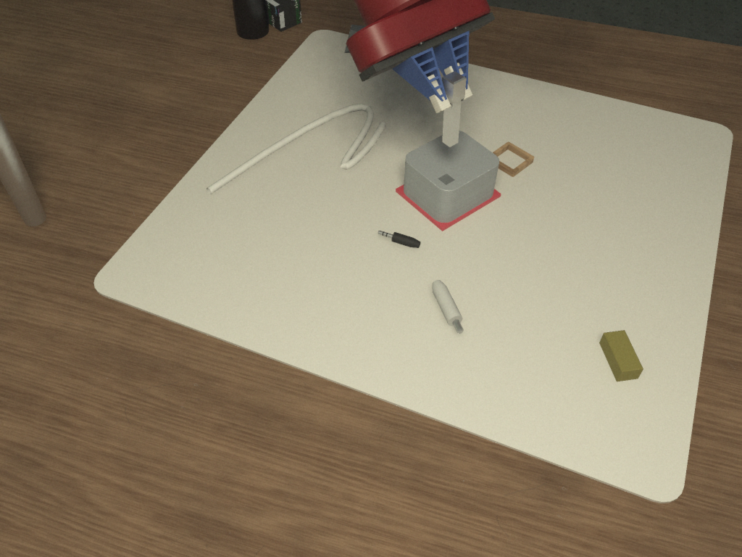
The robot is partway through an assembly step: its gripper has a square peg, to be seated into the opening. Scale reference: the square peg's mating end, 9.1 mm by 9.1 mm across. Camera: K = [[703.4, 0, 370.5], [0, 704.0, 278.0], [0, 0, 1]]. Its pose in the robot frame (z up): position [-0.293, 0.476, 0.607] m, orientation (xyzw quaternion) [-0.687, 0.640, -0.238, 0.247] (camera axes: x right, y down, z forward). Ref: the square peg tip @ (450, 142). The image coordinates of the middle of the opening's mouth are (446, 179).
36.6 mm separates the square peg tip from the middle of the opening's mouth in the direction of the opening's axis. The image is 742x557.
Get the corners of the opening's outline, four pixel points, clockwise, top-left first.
(437, 178), (446, 173), (455, 179), (445, 185)
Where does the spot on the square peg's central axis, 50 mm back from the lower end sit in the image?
(453, 89)
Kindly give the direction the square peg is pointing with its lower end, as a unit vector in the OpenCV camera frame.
[0.04, 0.66, 0.75]
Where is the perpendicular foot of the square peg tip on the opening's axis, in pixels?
(450, 145)
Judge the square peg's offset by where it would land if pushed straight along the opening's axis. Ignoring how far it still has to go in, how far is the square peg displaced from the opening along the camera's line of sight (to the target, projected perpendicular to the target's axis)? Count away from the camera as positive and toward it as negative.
+2.9 mm
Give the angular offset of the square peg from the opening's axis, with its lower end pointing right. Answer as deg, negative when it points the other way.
3
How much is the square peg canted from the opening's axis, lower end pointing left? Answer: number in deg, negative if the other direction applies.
-3
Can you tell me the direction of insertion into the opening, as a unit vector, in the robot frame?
[0.00, 0.00, -1.00]
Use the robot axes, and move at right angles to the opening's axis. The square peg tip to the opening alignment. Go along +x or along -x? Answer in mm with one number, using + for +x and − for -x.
-2.9
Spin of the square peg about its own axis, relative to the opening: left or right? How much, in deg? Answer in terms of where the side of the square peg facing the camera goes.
Unclear from this view: somewhere between 20° left and 12° right. I'd look again from closer, or from another side.
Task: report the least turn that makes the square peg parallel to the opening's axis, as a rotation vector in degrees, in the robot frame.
[3, -1, 0]
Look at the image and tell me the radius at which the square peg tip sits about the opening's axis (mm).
2.9 mm
